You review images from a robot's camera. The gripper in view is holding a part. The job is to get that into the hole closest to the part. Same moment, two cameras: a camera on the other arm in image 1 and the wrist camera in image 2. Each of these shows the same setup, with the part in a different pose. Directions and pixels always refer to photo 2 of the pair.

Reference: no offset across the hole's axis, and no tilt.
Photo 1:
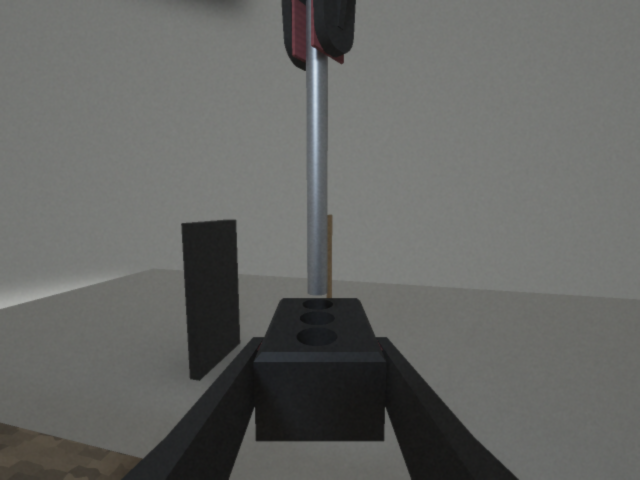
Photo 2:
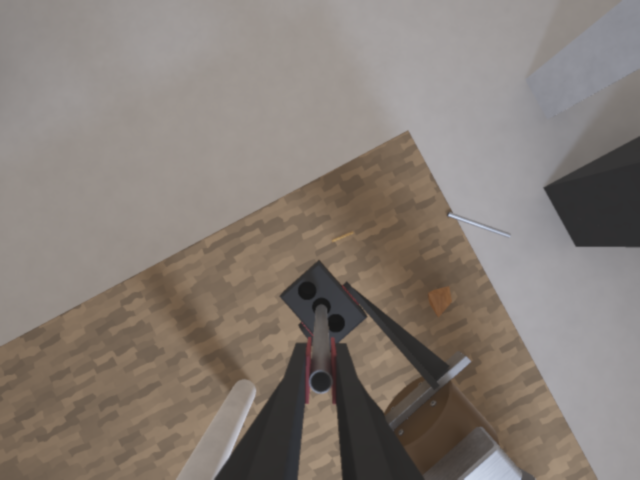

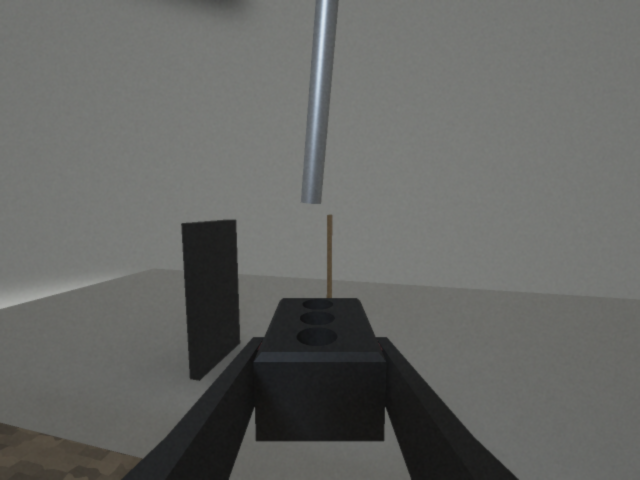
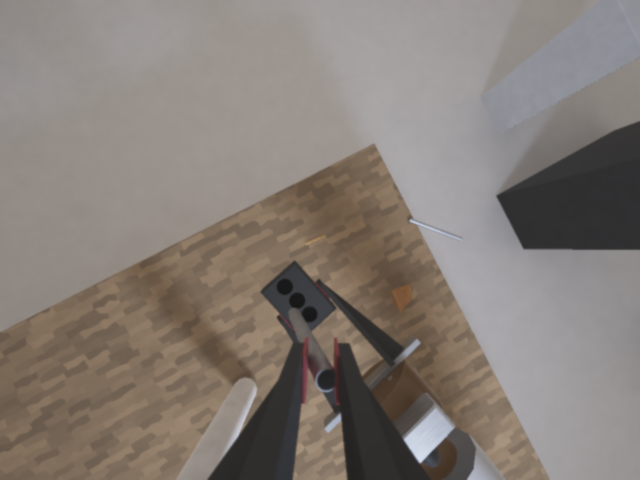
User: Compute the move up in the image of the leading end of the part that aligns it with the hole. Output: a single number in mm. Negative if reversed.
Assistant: 0.6
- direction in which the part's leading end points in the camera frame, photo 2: [-0.20, 0.04, 0.98]
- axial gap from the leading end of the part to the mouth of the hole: 52.0 mm

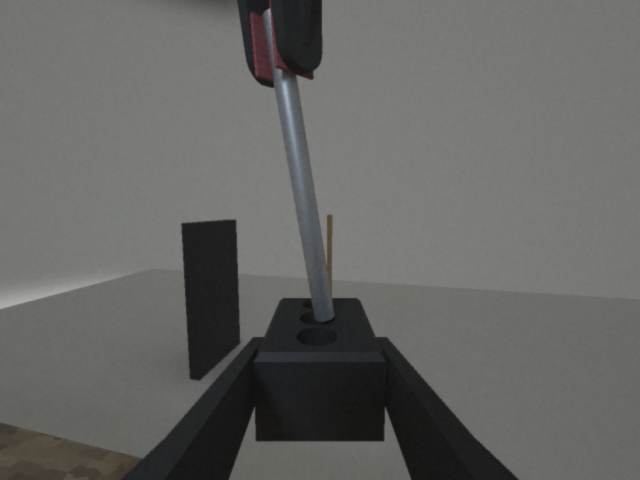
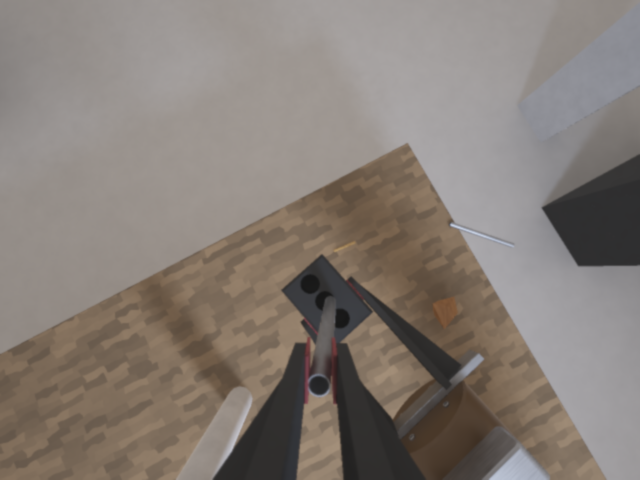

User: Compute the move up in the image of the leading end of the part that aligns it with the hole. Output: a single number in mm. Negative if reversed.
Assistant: 0.2
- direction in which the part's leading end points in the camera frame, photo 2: [0.07, -0.05, 1.00]
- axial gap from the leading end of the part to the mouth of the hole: 1.9 mm

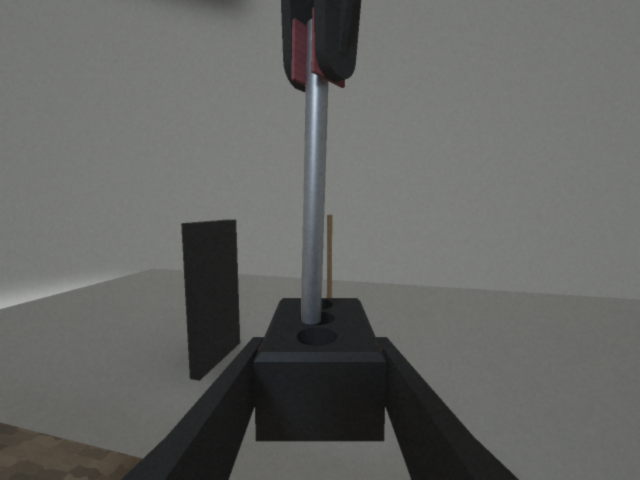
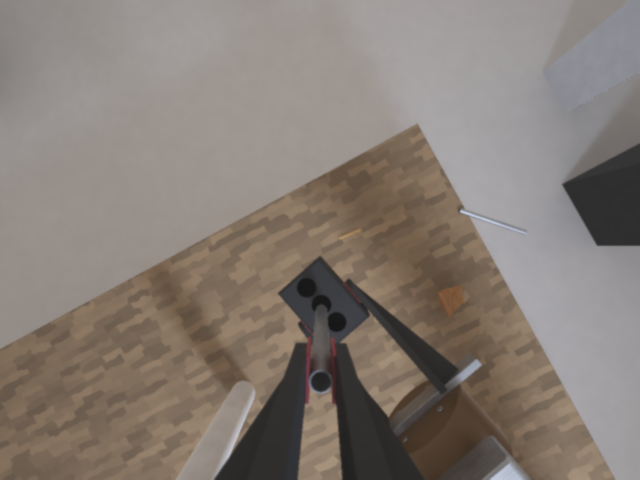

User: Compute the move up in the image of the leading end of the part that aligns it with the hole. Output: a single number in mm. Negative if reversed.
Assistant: 4.3
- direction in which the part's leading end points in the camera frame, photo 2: [0.01, 0.02, 1.00]
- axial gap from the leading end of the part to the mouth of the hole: 0.3 mm
